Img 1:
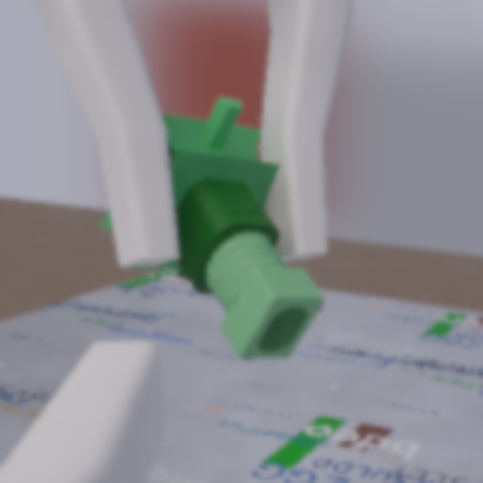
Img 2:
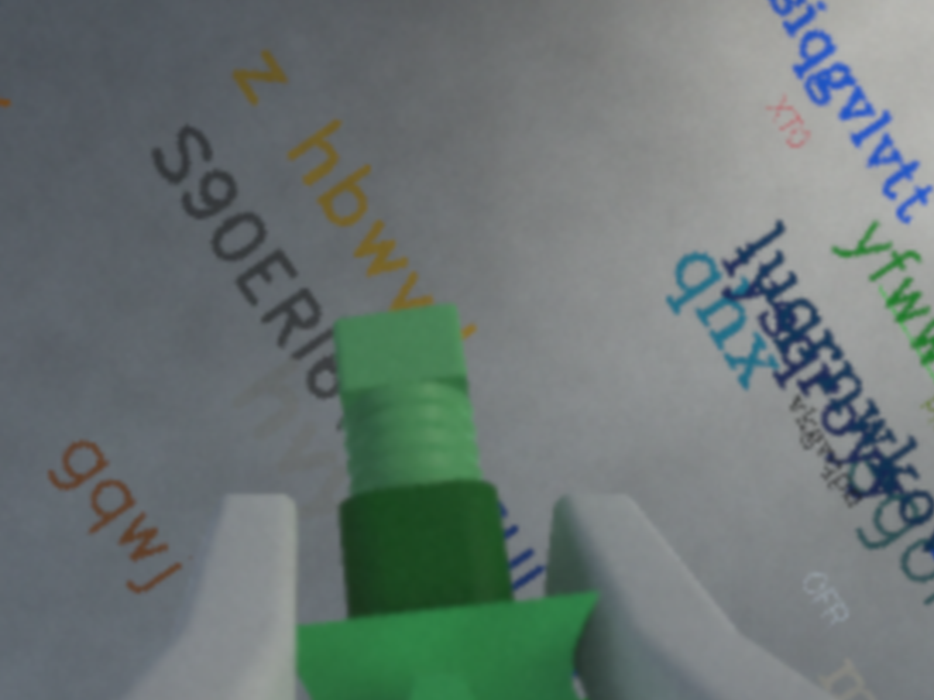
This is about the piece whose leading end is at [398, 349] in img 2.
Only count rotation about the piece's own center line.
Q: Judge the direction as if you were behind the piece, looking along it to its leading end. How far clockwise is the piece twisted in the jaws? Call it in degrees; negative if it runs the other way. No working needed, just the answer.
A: -9

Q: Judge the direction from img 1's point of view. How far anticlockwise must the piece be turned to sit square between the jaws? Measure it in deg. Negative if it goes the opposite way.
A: 9

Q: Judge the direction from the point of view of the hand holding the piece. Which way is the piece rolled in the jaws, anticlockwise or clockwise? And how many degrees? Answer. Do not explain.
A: 9 degrees anticlockwise

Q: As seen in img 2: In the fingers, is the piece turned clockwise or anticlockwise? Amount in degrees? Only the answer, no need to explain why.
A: 9 degrees anticlockwise
